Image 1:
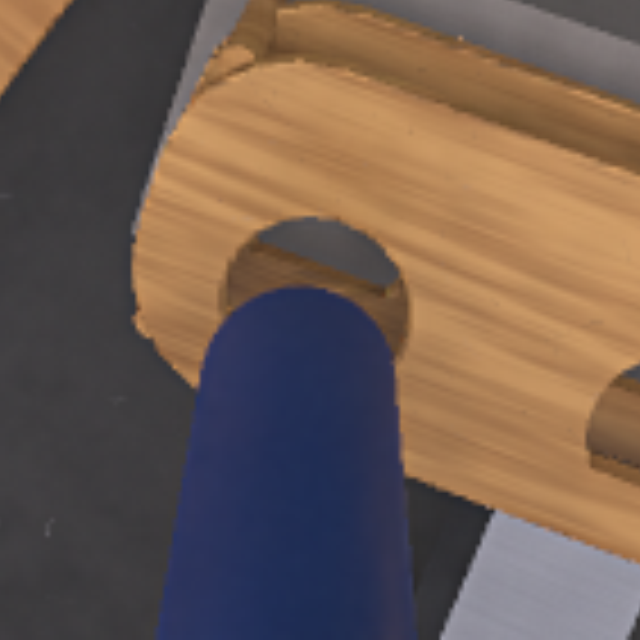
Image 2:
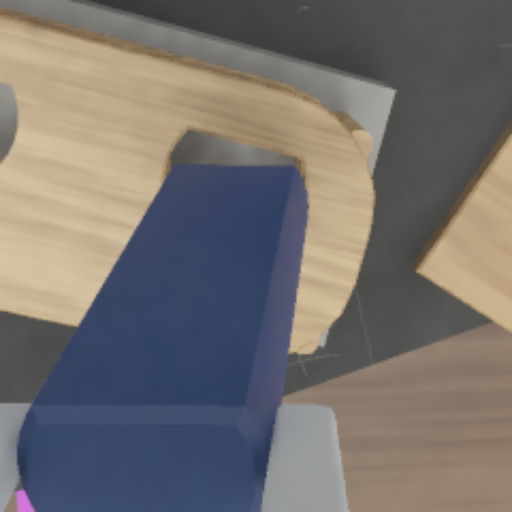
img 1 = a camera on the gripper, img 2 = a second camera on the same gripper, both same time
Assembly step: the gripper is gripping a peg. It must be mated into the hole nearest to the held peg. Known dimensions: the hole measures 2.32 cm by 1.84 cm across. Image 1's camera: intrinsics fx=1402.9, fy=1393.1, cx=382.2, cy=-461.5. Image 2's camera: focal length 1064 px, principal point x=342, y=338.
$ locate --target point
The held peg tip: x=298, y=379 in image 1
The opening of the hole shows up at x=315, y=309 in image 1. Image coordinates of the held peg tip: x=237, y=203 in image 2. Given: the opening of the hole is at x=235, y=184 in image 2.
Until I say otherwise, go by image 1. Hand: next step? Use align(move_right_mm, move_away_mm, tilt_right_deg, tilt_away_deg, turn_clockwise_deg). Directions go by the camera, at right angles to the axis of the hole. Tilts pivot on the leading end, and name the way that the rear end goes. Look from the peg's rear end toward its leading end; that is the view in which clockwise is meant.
align(0.0, 0.4, -6, 7, 16)
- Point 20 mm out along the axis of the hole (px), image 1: x=287, y=421
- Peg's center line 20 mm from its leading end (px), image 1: x=293, y=492
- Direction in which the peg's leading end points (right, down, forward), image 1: [-0.04, 0.03, 1.00]
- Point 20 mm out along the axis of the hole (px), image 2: x=238, y=208
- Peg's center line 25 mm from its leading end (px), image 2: x=217, y=260
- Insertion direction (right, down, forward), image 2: [-0.12, -0.32, 0.94]
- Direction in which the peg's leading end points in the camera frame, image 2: [0.02, -0.42, 0.91]
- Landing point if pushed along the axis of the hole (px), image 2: x=235, y=186
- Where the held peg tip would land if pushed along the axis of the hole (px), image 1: x=315, y=306
